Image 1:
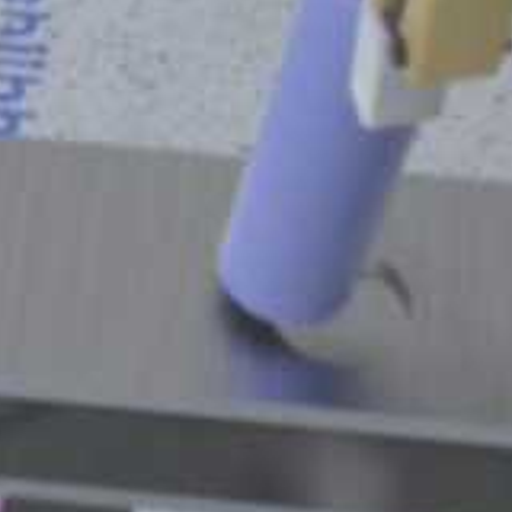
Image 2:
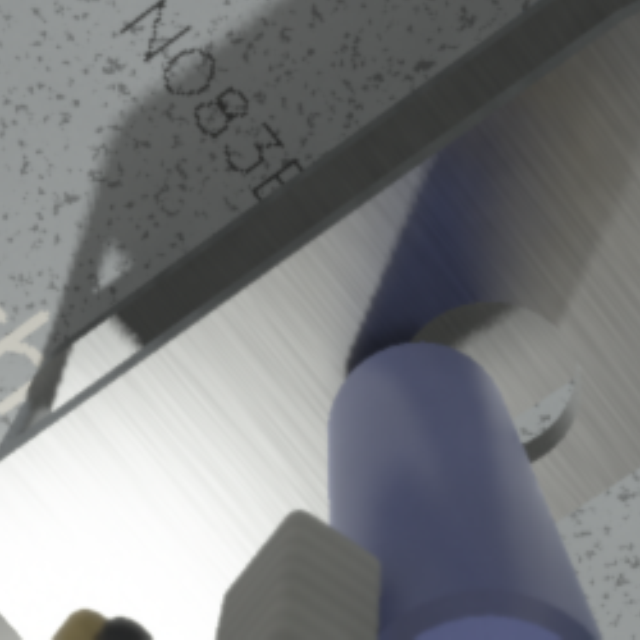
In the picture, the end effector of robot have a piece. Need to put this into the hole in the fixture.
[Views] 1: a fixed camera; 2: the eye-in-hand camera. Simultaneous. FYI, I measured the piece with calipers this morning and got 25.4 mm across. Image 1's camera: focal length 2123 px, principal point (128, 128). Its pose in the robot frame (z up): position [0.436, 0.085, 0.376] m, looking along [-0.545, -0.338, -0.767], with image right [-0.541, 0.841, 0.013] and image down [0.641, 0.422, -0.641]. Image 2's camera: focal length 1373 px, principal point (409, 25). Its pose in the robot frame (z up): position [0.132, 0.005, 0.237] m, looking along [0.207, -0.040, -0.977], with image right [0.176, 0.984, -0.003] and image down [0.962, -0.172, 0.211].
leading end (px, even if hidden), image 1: (284, 276)
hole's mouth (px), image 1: (341, 303)
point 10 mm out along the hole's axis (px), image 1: (346, 271)
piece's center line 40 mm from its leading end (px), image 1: (337, 127)
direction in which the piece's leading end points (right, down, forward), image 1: [-0.17, 0.68, 0.71]
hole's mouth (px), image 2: (488, 388)
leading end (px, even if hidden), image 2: (417, 428)
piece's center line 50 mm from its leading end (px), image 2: (452, 594)
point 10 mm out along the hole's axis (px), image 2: (492, 423)
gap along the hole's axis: 3.3 mm
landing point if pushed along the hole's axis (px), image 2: (417, 416)
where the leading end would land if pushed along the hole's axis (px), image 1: (283, 287)
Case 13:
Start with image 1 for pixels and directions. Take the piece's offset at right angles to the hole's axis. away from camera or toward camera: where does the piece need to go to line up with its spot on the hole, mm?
toward camera, 1.9 mm
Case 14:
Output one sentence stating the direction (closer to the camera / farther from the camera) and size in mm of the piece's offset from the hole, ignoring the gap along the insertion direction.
The piece is 1.9 mm farther from the camera.
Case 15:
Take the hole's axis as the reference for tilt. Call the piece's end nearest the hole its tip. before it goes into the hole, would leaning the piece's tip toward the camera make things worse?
yes
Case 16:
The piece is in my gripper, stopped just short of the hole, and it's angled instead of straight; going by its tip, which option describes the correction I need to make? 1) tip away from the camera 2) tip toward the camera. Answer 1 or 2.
1
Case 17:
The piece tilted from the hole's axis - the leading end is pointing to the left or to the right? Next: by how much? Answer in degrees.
left, 8 degrees
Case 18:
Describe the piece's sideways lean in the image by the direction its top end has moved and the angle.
Right, 8°
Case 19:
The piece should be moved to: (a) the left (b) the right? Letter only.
b
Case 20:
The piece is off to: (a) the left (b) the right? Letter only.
a
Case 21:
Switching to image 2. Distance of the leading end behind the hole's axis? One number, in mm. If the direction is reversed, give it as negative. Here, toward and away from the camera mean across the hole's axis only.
+3.7
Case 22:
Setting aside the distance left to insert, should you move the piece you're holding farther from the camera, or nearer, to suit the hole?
Nearer
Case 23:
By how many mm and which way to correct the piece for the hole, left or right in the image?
10.3 mm right
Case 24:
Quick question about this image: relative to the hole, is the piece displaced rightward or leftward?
It's displaced leftward.
